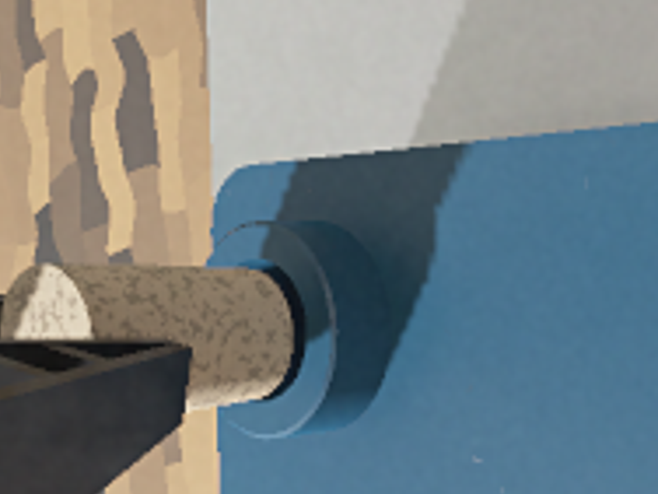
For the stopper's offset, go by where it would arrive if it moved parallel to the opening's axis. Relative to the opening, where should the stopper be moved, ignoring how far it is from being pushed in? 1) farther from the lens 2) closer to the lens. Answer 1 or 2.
1

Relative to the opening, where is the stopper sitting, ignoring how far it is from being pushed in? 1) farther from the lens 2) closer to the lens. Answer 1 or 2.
2
